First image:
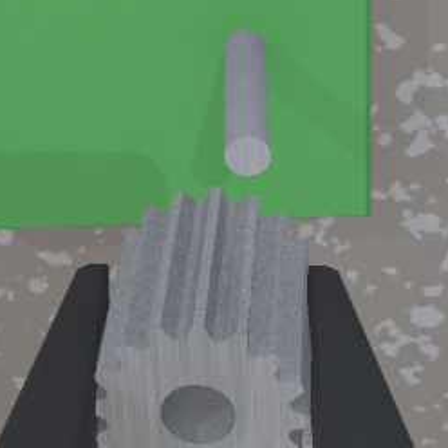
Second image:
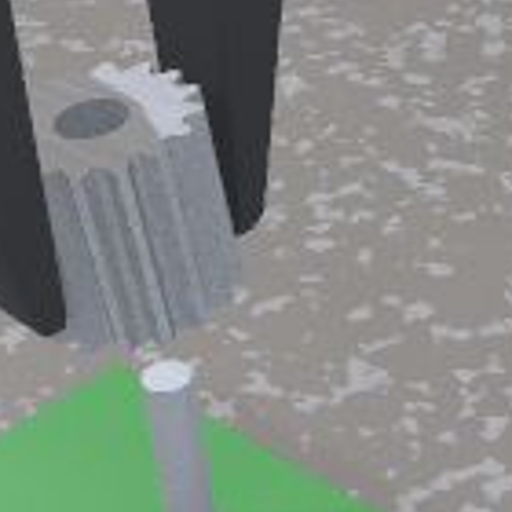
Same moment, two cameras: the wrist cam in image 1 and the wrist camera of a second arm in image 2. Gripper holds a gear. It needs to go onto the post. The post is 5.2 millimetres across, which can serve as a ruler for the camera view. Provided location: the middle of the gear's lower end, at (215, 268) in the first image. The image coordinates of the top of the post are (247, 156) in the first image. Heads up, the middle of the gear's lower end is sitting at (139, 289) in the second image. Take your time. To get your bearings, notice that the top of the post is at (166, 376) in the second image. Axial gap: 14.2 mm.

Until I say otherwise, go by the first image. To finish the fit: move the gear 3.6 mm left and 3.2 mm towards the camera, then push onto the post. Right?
Not yet. That move goes the wrong way. Swing the gear's back end 5 degrees right, pivoting on its leading end. Move the gear 3.6 mm right and 3.2 mm towards the camera. Then slide it straight on.
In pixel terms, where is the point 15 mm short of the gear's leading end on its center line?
(202, 378)
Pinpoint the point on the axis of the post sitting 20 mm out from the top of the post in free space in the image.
(251, 283)
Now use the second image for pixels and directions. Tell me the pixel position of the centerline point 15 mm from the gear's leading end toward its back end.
(102, 158)
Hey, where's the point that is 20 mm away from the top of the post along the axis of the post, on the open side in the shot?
(138, 211)
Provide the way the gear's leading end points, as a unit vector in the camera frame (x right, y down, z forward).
[0.06, 0.79, 0.61]
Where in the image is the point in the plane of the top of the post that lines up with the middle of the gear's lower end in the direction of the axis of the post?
(159, 405)
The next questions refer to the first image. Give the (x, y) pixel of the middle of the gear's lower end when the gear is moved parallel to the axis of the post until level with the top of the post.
(216, 180)
